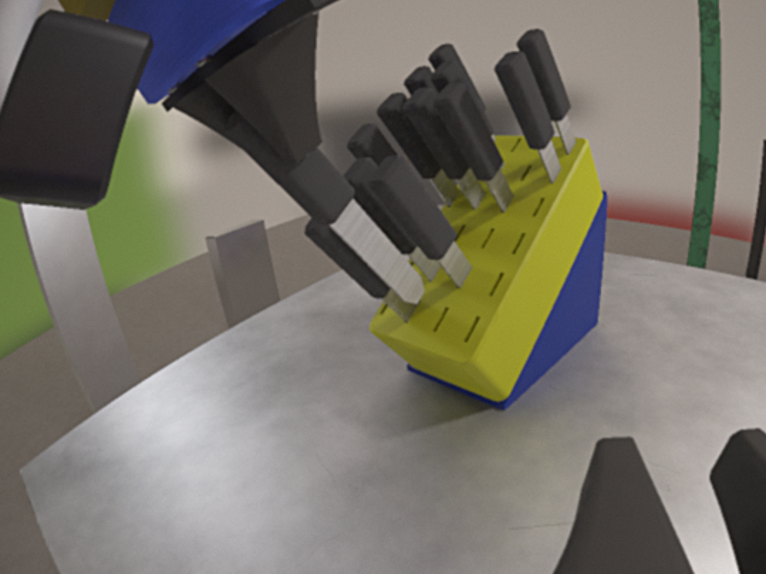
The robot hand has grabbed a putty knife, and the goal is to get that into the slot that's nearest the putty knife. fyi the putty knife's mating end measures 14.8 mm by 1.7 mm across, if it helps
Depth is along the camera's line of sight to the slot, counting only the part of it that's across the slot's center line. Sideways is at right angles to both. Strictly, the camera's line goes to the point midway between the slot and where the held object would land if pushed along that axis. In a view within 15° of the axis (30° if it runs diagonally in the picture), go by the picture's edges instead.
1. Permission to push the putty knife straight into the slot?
Yes. It's lined up and straight, so slide it straight in.
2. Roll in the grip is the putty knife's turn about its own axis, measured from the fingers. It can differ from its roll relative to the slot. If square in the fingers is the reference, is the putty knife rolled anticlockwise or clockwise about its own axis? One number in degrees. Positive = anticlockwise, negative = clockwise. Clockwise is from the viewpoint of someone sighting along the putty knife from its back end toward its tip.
0.0
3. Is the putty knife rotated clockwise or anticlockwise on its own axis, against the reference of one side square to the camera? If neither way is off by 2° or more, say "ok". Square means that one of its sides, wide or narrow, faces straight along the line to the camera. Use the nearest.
anticlockwise
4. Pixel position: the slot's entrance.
(440, 319)
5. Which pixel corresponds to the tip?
(420, 297)
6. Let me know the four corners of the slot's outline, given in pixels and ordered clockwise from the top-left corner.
(445, 306), (449, 308), (435, 332), (431, 331)
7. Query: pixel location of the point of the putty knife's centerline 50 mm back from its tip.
(363, 236)
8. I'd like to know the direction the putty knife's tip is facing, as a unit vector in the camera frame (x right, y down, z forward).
[0.42, 0.42, 0.81]
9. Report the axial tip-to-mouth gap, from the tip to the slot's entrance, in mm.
23 mm
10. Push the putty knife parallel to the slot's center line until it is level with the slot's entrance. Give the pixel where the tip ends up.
(440, 319)
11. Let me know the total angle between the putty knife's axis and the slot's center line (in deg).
0.0°
